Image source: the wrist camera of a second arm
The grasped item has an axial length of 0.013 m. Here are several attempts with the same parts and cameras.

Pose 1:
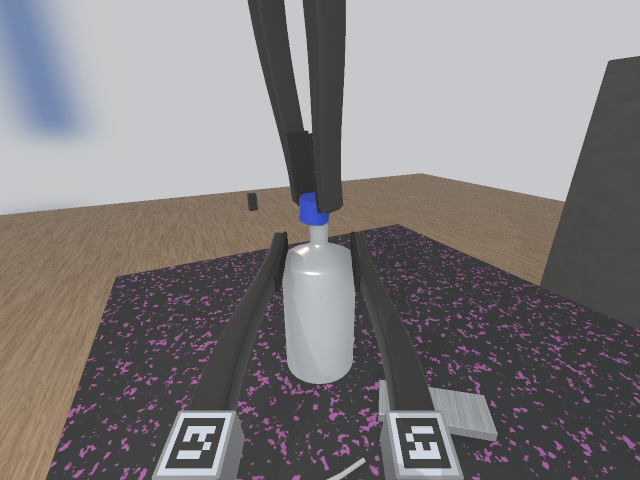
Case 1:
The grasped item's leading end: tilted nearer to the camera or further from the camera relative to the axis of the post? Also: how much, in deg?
further, 7°
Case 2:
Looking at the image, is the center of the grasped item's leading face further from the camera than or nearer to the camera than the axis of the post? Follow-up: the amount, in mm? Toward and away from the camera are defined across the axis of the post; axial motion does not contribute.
nearer, 2.6 mm
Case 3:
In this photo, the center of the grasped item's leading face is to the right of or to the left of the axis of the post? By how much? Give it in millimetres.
left, 2.7 mm
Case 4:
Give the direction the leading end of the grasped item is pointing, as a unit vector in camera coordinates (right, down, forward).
[-0.07, 0.89, 0.44]
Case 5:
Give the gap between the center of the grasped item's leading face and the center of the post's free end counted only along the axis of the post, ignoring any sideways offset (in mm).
2.8 mm

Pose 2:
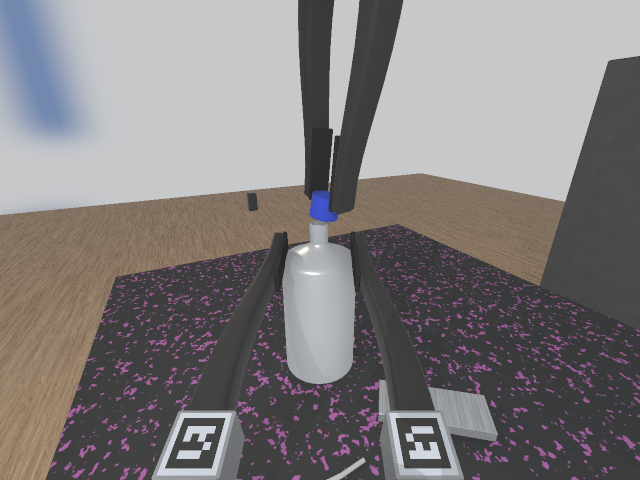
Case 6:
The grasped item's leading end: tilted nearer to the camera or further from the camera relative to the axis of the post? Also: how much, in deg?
further, 4°
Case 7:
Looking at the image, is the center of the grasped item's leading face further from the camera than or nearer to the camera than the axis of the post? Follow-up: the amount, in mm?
further, 1.8 mm
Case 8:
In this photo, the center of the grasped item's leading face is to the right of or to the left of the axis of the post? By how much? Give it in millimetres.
right, 2.8 mm
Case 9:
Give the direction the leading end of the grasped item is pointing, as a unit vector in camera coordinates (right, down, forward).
[-0.18, 0.90, 0.40]
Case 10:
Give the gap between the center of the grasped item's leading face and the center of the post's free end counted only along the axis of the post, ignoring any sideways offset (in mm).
3.3 mm

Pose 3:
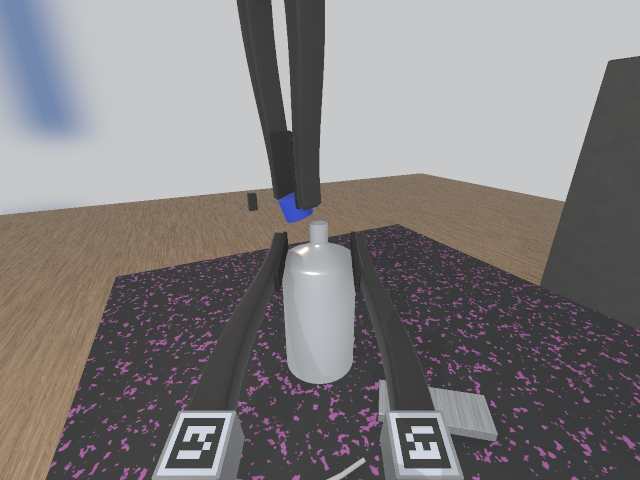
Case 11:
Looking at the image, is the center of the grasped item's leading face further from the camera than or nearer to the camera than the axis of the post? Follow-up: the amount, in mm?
further, 3.9 mm
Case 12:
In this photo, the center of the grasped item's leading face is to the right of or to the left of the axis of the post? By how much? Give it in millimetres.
left, 10.7 mm
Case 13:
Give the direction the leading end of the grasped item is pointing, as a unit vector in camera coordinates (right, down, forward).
[0.34, 0.88, 0.33]
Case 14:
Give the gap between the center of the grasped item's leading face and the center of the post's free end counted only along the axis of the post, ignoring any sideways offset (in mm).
2.9 mm

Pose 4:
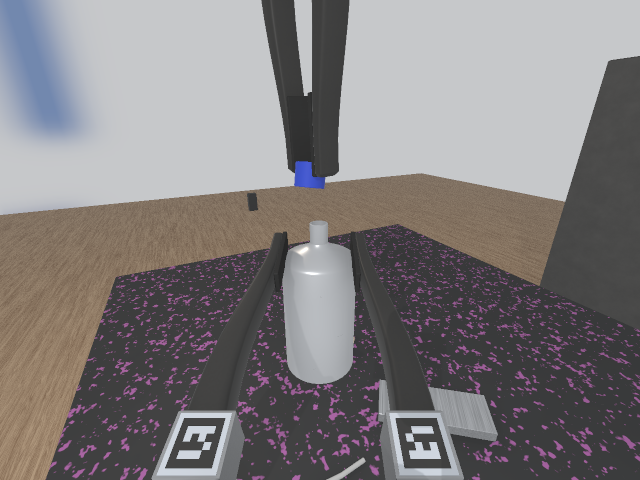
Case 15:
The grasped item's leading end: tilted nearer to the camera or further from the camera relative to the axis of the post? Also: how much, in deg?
nearer, 9°
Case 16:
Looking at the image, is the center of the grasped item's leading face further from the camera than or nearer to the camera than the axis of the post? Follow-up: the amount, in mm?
further, 0.3 mm
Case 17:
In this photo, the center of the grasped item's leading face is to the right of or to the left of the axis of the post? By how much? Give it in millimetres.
left, 5.0 mm
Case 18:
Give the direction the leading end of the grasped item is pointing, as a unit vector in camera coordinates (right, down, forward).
[-0.09, 0.98, 0.18]
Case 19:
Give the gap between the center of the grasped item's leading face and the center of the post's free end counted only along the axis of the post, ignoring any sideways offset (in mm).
20.6 mm

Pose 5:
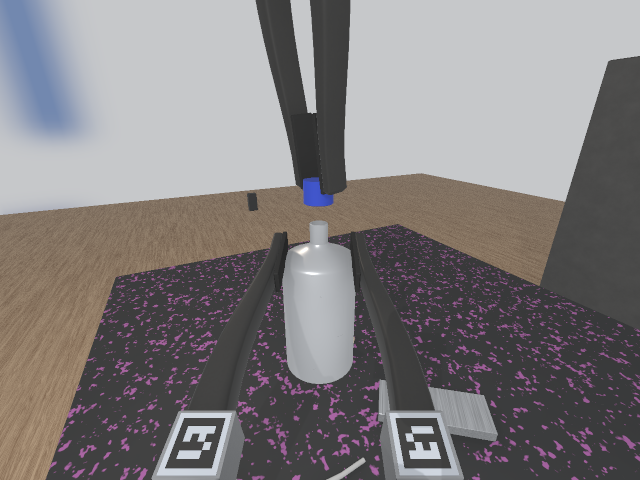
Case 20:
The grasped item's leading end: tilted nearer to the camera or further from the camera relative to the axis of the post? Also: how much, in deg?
0°
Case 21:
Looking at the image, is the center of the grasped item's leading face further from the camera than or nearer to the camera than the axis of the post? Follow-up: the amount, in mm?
0.0 mm
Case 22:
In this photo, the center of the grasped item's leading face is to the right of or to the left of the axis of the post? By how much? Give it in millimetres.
0.0 mm
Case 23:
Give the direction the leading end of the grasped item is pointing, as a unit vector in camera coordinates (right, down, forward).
[0.00, 0.94, 0.34]
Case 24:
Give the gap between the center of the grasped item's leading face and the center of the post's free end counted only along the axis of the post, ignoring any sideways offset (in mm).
11.7 mm

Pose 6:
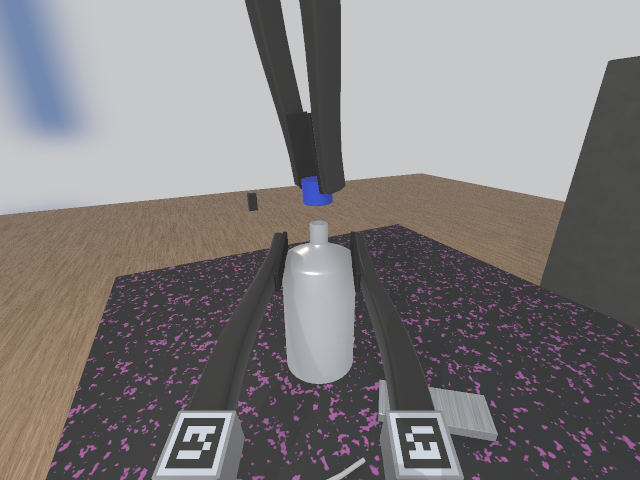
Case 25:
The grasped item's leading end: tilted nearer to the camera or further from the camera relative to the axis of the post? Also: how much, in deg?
further, 2°
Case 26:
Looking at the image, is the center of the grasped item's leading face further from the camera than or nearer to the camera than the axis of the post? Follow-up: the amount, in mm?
further, 0.2 mm
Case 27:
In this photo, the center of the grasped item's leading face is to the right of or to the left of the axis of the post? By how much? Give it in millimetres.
left, 0.3 mm
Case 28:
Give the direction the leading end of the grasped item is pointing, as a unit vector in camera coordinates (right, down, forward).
[0.04, 0.93, 0.38]
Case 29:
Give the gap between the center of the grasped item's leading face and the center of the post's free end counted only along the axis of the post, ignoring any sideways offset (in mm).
12.3 mm

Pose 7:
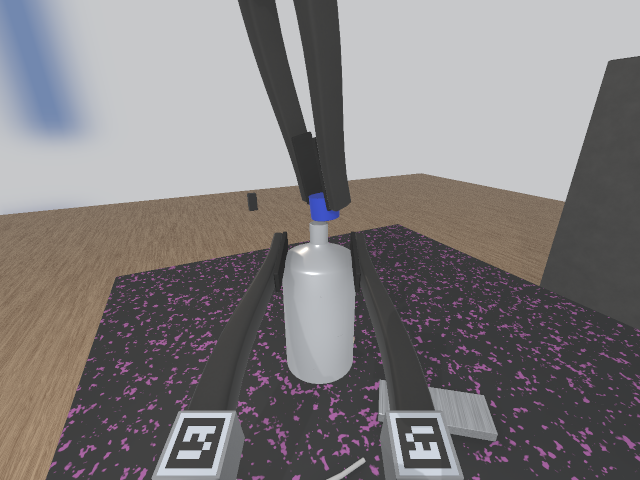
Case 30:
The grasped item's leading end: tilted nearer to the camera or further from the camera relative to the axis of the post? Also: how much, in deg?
0°
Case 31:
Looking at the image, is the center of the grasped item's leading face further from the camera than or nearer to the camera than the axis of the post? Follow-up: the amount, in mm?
further, 4.3 mm
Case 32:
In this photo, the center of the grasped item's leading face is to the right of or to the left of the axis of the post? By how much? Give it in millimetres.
right, 4.0 mm
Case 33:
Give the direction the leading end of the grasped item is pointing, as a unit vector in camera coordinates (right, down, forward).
[0.10, 0.93, 0.34]
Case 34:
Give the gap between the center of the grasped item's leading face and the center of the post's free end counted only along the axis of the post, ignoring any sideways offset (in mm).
2.3 mm

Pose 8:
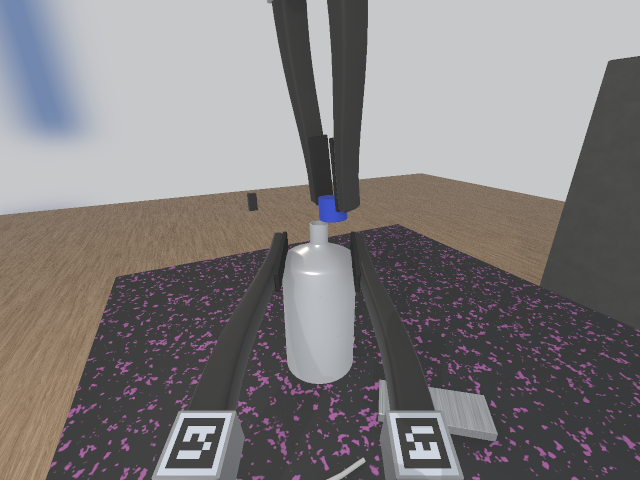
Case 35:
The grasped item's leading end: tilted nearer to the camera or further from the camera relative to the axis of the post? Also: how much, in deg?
nearer, 3°
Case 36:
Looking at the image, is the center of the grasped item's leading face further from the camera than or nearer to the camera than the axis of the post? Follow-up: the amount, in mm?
further, 6.2 mm
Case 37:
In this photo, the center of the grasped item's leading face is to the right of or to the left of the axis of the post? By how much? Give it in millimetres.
right, 8.6 mm
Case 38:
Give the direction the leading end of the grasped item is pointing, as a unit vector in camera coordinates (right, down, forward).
[0.04, 0.95, 0.30]
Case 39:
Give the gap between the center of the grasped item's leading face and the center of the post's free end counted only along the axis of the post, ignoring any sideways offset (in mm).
0.6 mm
